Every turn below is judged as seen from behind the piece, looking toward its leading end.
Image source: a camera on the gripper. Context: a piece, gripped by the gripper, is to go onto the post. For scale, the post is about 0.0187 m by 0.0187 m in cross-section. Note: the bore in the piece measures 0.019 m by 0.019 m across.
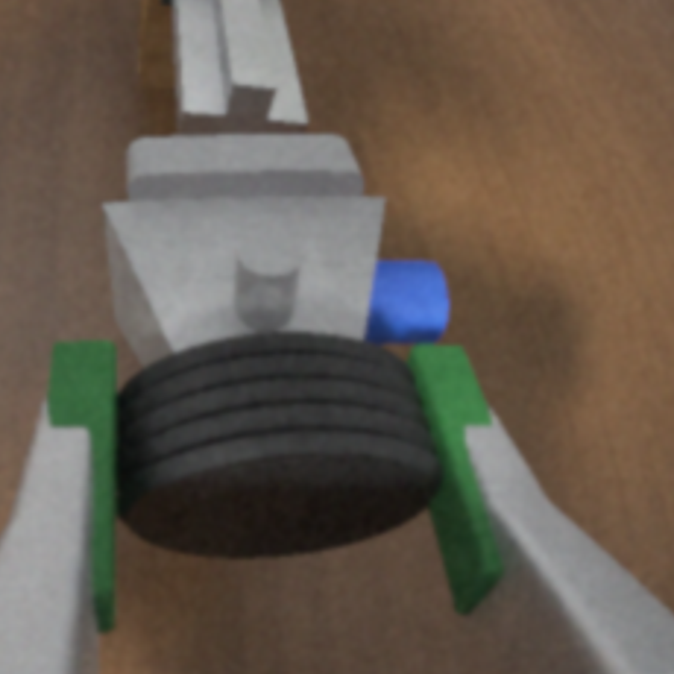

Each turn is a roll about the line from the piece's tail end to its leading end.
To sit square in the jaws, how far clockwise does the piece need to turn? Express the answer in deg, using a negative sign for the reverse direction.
3
